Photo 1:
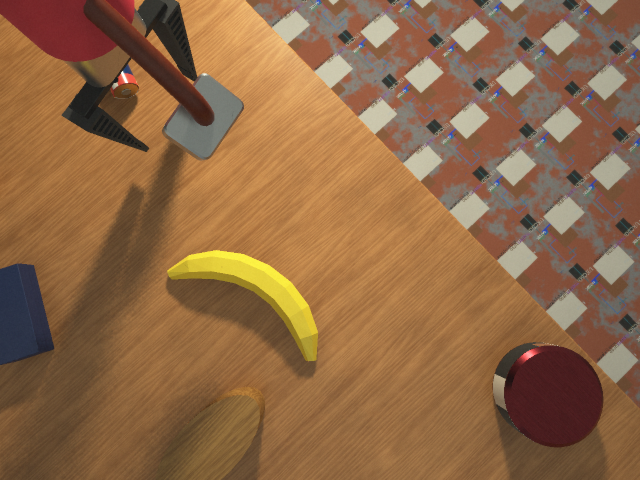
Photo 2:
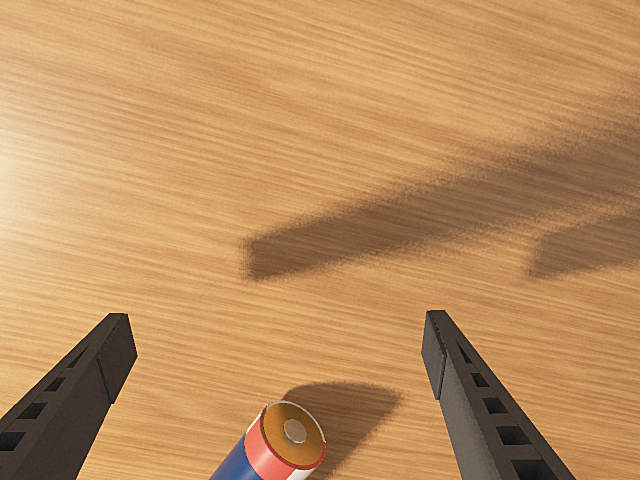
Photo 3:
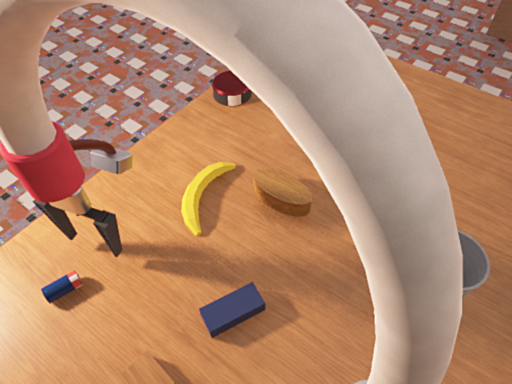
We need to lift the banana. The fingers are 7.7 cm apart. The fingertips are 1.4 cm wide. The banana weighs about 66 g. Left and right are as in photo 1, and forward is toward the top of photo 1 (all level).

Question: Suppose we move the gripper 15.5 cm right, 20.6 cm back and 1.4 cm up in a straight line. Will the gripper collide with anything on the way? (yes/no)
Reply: no
